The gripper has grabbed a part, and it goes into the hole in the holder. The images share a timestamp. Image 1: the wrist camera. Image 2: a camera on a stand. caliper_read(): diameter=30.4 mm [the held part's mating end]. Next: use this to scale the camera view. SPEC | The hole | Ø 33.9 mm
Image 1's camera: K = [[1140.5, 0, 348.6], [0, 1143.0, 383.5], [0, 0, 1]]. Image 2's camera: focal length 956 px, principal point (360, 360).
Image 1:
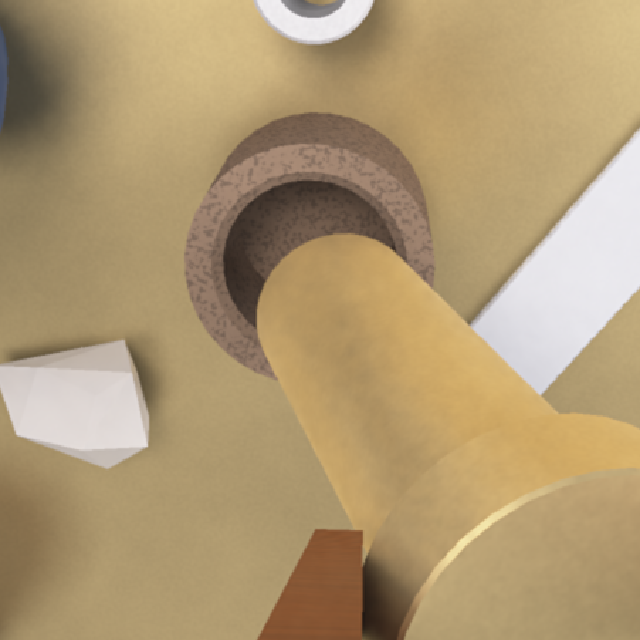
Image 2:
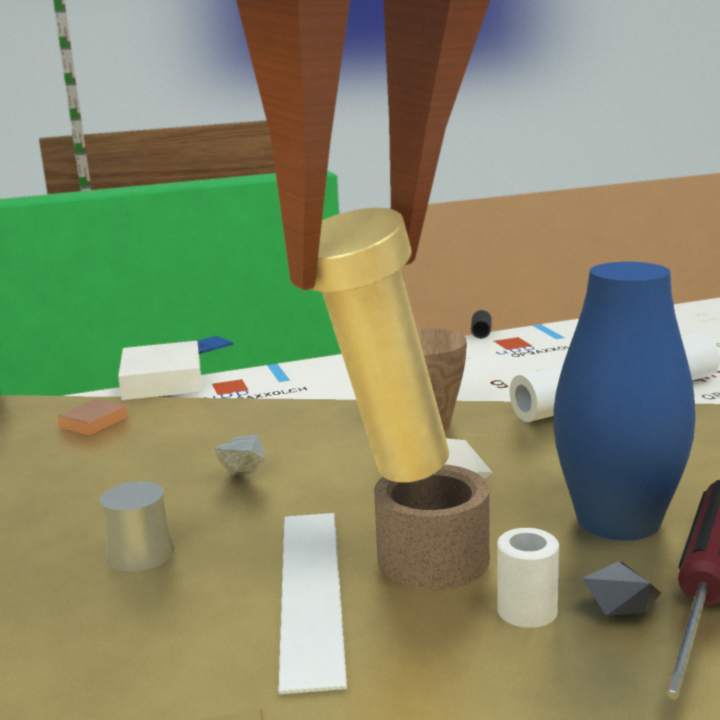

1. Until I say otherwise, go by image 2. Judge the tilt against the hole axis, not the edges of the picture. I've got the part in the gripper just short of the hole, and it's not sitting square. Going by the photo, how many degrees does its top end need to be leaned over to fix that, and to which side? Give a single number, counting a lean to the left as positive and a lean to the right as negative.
-11.7°
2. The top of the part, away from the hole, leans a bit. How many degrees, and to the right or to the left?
11.7° to the left
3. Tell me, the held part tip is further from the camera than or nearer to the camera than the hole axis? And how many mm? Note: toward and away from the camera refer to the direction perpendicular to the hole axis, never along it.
1.0 mm nearer
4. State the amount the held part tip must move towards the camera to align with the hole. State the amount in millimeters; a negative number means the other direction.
-1.0
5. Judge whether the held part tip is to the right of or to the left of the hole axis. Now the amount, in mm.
6.8 mm left
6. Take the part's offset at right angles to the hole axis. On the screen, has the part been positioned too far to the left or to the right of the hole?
It has been positioned too far to the left.
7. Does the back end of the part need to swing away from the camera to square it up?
Yes
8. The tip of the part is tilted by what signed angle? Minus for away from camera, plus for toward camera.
-10.7°
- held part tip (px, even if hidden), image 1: (336, 311)
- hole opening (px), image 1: (309, 269)
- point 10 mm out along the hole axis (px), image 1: (306, 285)
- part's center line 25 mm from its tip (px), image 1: (373, 361)
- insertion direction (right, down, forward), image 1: [0.02, -0.39, 0.92]
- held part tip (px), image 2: (414, 462)
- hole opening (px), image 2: (431, 488)
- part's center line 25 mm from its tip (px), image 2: (399, 413)
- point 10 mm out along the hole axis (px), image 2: (430, 466)
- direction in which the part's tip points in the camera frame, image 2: [0.26, 0.84, 0.47]
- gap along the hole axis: 12.8 mm
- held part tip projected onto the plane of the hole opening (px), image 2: (415, 489)
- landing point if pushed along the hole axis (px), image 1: (338, 289)
